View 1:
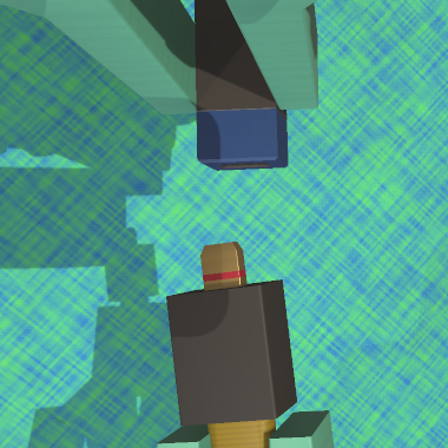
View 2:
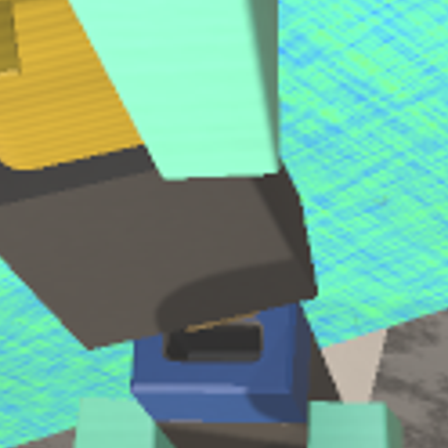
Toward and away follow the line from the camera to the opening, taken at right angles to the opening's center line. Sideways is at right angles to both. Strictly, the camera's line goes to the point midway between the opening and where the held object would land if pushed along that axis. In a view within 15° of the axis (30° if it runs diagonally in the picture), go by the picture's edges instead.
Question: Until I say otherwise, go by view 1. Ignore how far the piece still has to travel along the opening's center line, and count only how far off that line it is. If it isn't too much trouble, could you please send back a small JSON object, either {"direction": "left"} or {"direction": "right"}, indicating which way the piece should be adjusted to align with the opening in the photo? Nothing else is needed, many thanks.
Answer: {"direction": "right"}
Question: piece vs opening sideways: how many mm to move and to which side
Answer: 3.4 mm, right
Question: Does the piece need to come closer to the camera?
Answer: No.
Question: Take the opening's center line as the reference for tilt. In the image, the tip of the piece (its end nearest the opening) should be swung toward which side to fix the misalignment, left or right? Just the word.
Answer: right
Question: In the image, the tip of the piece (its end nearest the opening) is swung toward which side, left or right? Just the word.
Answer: left
